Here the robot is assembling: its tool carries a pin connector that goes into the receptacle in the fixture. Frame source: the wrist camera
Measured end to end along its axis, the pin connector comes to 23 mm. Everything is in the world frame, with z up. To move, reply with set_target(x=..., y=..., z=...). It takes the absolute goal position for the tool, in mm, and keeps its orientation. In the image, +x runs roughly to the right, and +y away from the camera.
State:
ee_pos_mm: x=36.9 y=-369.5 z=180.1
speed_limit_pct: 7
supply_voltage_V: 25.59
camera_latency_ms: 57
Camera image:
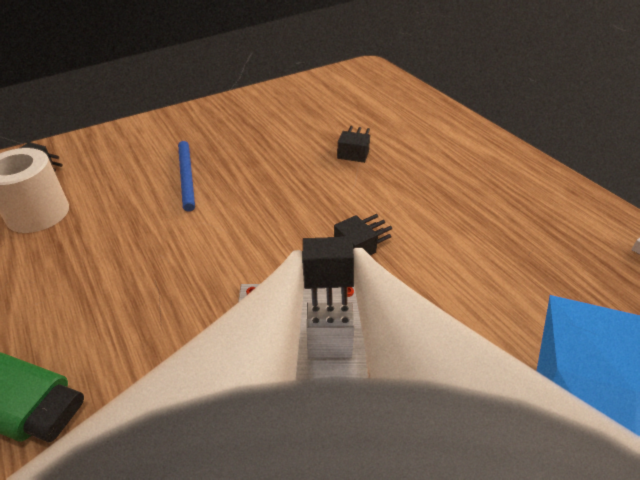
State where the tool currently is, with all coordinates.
x=36.9 y=-369.5 z=180.1
